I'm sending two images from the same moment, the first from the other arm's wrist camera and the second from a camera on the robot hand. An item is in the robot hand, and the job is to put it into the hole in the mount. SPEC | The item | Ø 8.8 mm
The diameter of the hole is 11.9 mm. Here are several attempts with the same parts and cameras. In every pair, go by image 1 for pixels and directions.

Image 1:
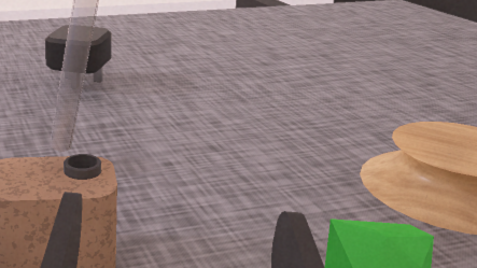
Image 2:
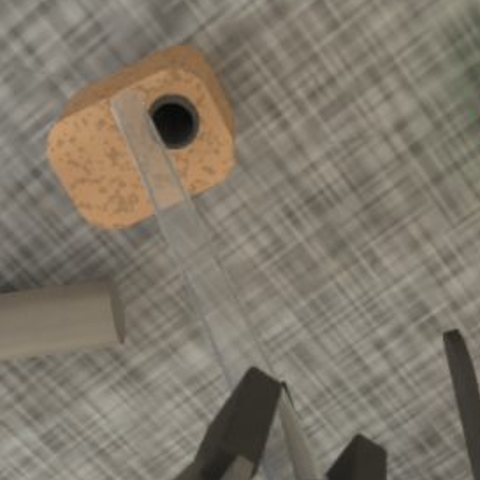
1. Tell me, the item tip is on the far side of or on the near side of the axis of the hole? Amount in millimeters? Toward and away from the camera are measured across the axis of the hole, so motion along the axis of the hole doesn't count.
Far side, 10 mm
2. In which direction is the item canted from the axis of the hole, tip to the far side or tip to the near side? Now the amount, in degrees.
Far side, 14 degrees
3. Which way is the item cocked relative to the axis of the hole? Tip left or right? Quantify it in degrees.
Left, 9 degrees
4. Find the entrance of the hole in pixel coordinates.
[82, 161]
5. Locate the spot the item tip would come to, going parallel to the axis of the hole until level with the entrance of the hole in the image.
[60, 151]

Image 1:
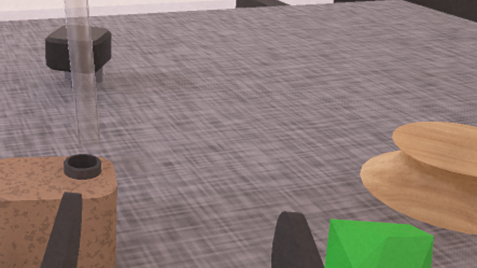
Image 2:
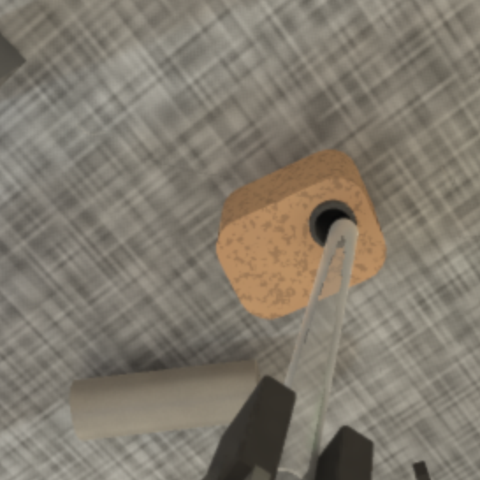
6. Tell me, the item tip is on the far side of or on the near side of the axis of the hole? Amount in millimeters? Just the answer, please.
0 mm
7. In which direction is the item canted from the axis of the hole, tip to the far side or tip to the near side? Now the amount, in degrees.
Near side, 6 degrees
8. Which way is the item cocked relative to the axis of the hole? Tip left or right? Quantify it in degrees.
Right, 5 degrees
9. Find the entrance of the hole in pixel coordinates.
[82, 161]
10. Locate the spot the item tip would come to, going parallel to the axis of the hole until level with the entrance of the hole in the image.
[89, 162]

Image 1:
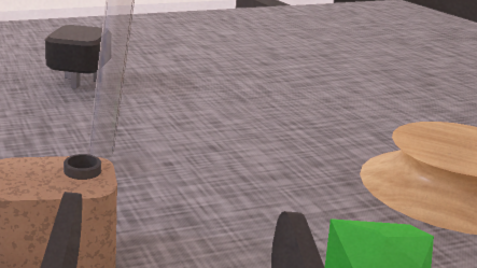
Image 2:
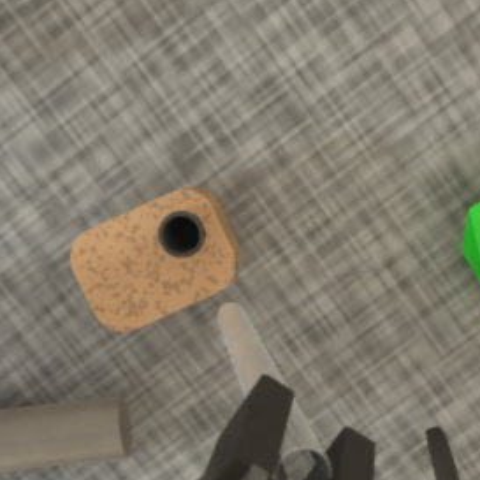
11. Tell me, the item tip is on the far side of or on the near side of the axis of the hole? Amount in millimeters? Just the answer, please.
Near side, 28 mm
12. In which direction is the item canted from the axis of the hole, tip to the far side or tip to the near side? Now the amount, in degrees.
Far side, 3 degrees
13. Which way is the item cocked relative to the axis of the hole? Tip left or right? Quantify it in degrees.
Left, 6 degrees
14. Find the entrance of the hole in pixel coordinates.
[82, 161]
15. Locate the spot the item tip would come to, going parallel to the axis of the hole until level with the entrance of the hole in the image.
[100, 197]
